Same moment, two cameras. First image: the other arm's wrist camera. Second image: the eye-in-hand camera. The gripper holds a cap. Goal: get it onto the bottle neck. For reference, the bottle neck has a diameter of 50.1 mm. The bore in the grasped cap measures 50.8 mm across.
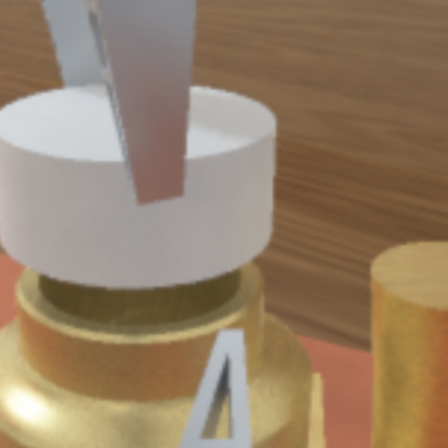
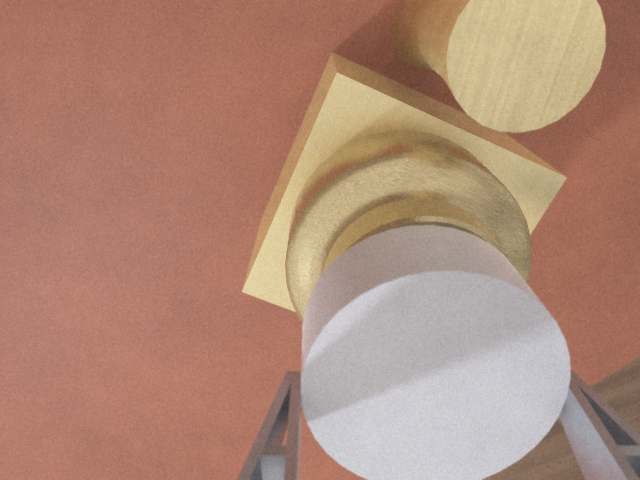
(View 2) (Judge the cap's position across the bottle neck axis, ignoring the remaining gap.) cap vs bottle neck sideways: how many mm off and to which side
2.6 mm, left
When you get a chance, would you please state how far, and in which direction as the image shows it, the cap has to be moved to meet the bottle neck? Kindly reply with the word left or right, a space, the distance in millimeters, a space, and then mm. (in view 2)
right 2.6 mm
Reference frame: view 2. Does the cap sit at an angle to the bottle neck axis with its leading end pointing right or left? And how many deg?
left, 1°
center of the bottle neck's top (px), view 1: (139, 276)
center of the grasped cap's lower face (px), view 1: (134, 227)
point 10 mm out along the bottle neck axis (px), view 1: (138, 230)
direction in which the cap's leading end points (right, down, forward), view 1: [-0.01, 0.96, 0.28]
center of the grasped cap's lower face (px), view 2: (415, 329)
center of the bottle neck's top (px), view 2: (420, 308)
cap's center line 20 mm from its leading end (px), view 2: (432, 382)
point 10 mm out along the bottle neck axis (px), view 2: (427, 329)
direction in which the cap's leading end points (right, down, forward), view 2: [-0.01, -0.40, 0.92]
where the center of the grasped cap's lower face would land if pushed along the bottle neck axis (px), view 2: (409, 308)
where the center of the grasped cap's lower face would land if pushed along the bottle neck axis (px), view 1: (136, 270)
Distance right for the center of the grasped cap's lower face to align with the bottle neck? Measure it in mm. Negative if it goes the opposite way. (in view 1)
0.7
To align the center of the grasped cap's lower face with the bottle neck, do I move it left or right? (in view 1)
right
